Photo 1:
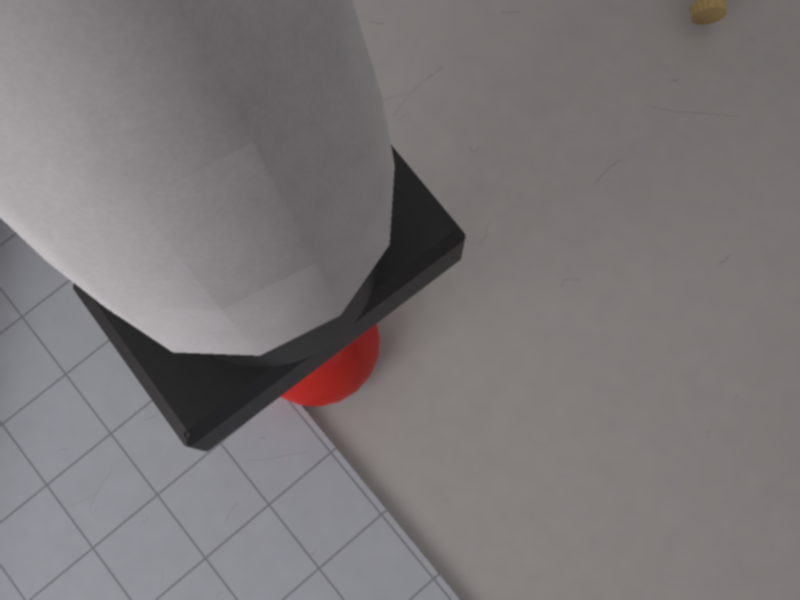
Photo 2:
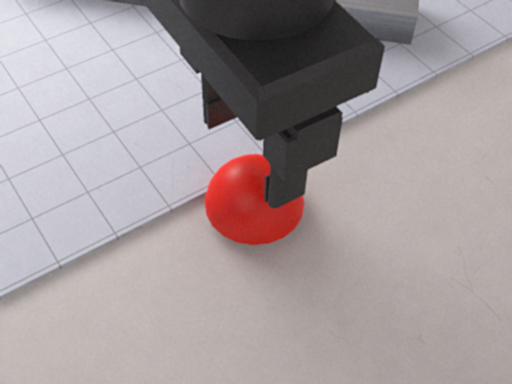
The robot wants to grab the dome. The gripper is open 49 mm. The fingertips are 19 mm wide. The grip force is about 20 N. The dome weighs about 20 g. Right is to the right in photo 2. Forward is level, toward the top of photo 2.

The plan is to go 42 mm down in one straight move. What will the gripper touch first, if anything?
The dome
